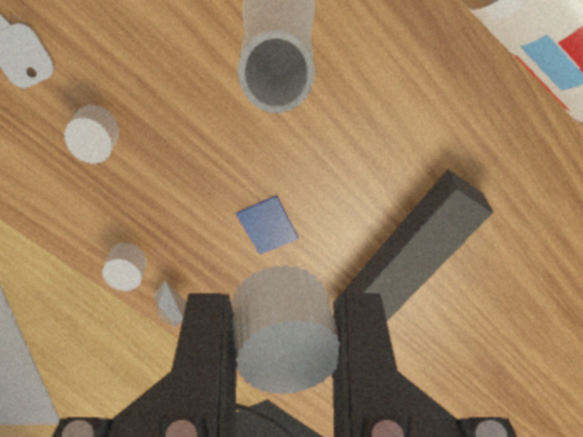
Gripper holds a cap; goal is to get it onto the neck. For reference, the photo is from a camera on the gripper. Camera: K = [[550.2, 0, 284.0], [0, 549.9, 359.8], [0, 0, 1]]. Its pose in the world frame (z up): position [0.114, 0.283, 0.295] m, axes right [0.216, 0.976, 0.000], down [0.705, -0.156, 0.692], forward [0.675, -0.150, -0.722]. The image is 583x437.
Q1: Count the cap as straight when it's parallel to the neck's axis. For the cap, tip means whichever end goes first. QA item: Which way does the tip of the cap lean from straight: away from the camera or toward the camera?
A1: The tip leans 2.9° toward the camera.

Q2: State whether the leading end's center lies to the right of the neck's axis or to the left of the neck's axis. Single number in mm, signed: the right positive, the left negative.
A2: 1

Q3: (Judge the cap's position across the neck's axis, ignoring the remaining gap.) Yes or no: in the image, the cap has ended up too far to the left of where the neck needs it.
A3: No

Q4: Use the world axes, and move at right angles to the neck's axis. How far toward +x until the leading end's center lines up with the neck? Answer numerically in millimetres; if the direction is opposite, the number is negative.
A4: -36

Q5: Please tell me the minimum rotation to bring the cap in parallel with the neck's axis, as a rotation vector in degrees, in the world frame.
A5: [7, -5, 0]

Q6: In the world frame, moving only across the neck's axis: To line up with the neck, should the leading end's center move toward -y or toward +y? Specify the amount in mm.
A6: +y, 8 mm

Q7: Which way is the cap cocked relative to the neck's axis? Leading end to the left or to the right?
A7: left

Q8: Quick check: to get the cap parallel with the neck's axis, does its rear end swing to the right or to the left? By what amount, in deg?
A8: left, 7.6 deg

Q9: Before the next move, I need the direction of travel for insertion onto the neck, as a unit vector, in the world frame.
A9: [0.00, 0.00, -1.00]

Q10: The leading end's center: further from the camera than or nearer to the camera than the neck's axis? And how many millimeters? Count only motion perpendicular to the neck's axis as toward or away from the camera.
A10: further, 37 mm

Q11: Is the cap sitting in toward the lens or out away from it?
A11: out

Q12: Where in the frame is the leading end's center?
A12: (279, 304)

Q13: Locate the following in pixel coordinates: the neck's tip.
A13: (276, 73)

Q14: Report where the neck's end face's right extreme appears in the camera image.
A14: (314, 74)

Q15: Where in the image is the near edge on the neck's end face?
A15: (276, 30)

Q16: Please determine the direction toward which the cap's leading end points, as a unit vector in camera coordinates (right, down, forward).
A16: [-0.13, -0.72, 0.68]

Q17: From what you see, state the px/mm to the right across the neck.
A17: 6.6

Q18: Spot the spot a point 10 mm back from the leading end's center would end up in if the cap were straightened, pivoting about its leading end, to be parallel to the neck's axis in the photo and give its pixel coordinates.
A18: (278, 340)

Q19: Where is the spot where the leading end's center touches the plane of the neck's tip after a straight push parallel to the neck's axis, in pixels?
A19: (279, 273)

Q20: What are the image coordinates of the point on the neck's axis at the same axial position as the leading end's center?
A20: (275, 96)
